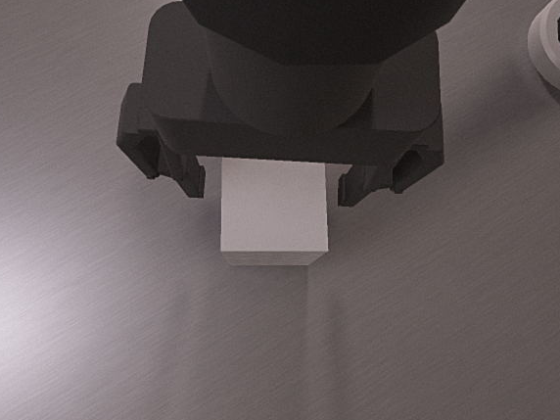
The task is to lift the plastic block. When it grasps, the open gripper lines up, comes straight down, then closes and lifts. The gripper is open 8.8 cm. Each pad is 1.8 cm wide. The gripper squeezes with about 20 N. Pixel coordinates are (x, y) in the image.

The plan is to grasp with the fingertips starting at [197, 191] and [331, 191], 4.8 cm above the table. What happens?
It's held firmly, and lifts cleanly.
